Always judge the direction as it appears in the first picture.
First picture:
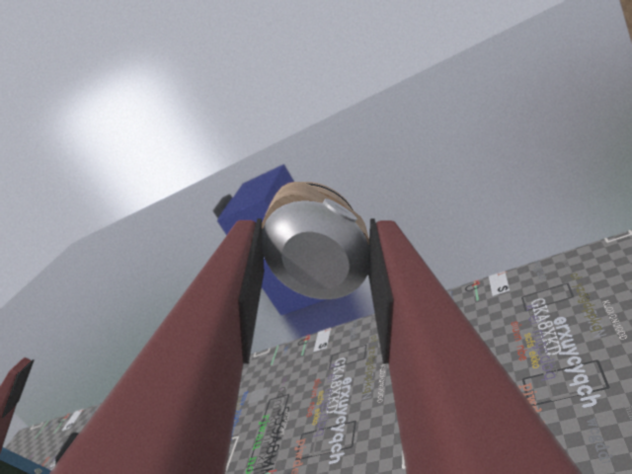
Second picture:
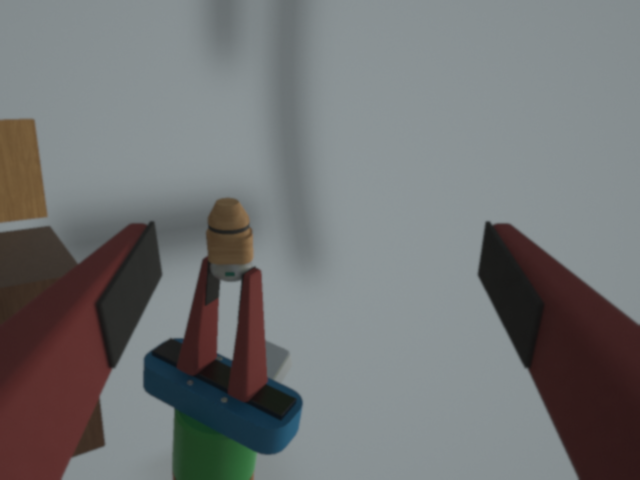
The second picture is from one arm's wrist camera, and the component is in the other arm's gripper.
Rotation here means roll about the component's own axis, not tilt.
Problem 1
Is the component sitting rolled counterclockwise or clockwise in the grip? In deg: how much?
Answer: 31° clockwise

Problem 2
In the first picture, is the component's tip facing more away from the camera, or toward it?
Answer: away
